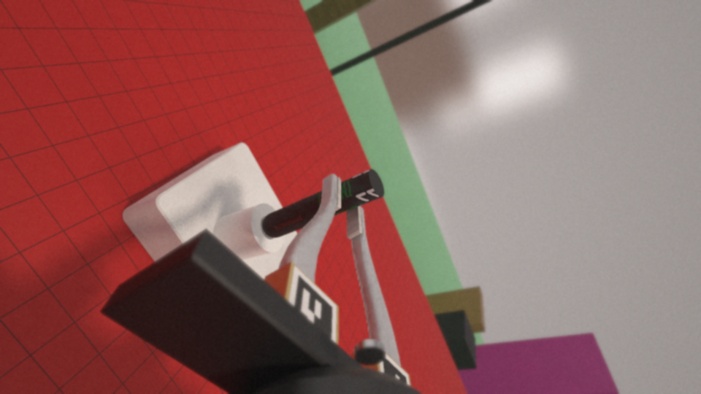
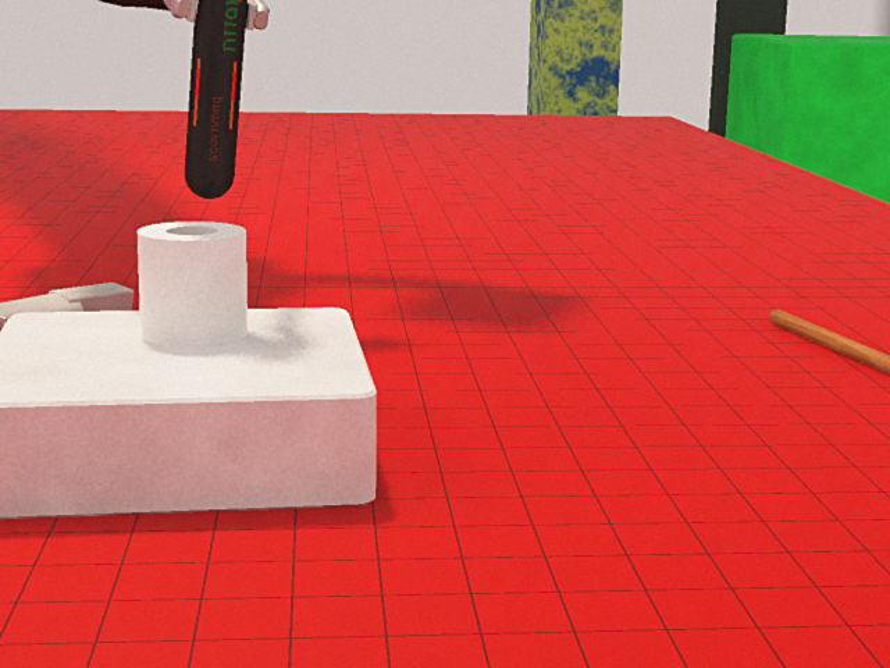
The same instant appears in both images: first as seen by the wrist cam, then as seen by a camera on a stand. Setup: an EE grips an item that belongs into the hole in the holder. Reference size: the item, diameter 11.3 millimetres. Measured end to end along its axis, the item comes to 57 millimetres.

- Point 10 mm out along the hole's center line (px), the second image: [190, 185]
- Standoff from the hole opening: 6 mm
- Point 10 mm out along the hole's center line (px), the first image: [285, 222]
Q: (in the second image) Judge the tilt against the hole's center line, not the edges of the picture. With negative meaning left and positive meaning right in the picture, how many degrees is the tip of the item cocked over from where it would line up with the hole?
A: -5.2°
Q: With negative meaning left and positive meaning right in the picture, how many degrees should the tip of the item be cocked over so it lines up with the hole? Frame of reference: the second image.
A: 5.2°
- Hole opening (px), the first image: [268, 227]
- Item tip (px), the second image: [207, 198]
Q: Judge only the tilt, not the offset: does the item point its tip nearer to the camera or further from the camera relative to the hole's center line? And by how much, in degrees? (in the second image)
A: Nearer, 0.7°
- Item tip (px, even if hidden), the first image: [265, 228]
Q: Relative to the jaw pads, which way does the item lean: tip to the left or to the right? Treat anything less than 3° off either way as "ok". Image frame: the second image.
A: ok
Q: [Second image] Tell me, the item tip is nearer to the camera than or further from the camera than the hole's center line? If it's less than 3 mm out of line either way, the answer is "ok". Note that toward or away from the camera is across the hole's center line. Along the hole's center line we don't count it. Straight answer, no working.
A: Further
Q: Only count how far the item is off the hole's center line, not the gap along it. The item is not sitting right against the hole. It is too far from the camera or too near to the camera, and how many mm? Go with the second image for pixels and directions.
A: Too far from the camera, by 9 mm.
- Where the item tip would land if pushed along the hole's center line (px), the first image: [255, 231]
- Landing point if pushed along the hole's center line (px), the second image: [208, 223]
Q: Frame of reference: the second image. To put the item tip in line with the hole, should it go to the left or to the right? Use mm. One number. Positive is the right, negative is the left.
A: -4
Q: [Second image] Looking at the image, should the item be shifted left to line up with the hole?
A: Yes
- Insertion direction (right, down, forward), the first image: [-0.88, 0.27, 0.40]
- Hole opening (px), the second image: [191, 230]
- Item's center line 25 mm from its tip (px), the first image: [310, 210]
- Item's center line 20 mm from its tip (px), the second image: [213, 110]
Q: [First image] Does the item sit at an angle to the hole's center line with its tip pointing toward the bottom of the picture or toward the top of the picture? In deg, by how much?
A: Down, 4.4°
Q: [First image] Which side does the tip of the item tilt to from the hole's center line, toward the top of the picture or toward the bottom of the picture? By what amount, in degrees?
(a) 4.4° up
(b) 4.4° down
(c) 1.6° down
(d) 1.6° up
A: b
